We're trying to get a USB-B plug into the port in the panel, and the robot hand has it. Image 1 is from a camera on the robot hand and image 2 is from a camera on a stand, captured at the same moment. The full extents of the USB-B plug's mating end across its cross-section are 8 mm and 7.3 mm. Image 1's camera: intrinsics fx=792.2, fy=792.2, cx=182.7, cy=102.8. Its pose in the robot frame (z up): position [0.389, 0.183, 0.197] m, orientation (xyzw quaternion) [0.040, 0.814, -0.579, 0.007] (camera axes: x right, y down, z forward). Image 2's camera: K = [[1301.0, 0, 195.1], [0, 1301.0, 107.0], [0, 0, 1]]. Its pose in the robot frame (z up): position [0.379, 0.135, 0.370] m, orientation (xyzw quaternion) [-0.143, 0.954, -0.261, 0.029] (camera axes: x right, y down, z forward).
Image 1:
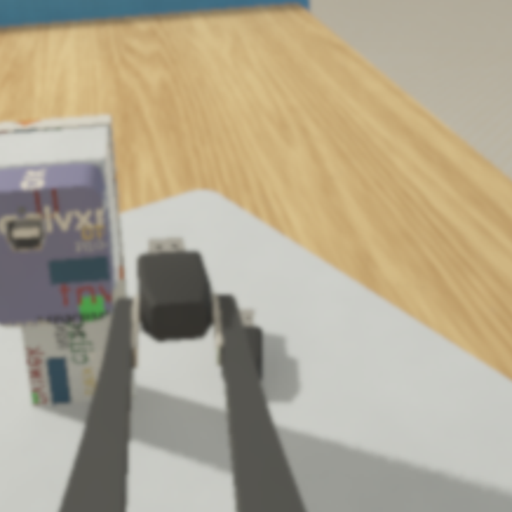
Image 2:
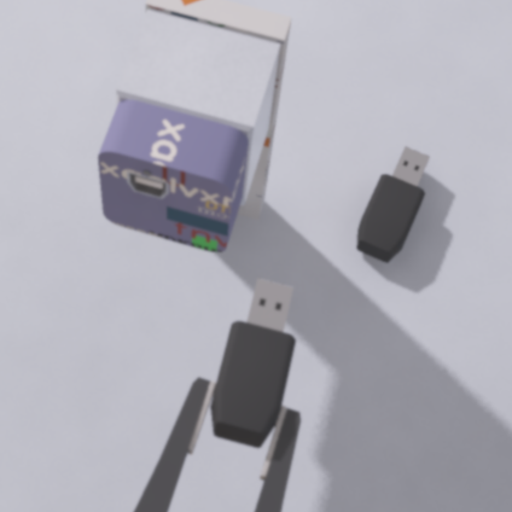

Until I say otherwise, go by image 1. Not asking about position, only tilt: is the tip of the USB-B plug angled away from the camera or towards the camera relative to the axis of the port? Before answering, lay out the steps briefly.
If it were straight, the USB-B plug would be seen about 30° from end-on
It's seen about 22° from end-on
Its back end leans 30 - 22 = 8° towards the camera, so its tip points away from the camera
Answer: away
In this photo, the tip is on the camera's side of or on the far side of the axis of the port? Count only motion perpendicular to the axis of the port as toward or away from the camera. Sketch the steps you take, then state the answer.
Image 1: tip at [165, 252], port at [25, 234]
Image 2: tip at [273, 290], port at [147, 185]
Let g be the gap along the axis, d the offset away from image 1's camera, and s the offset to the right in image 1
s ≈ 33.3 mm
In image 1 it looks -3.3 mm out along the axis: 0.49 g + 0.86 d - 0.15 s = -3.3
In image 2 it looks 12.2 mm out along the axis: 0.9 g + 0.43 d + 0.01 s = 12.2
Solving: g = 16.8 mm, d = -7.6 mm
Answer: camera's side
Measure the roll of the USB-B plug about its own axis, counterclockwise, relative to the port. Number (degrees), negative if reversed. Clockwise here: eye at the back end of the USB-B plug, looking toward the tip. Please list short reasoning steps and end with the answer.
Across its tip, its midline runs from [148, 253] to [183, 251]
Matched to the port, that would run from [148, 254] to [183, 250]
So it's rolled about 2° clockwise
Answer: -2
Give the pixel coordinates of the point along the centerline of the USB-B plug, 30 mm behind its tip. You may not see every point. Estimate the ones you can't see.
[177, 310]
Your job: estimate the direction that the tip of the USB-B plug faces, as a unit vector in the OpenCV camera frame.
[-0.10, -0.19, 0.98]
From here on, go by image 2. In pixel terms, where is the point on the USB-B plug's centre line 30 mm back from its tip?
[243, 414]
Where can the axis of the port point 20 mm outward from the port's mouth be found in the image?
[120, 262]
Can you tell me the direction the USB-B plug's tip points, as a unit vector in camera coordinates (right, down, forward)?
[0.24, -0.75, 0.61]
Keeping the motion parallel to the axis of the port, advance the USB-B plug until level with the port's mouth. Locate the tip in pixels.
[292, 223]
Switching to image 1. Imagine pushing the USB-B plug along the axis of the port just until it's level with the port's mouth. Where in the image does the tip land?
[163, 218]
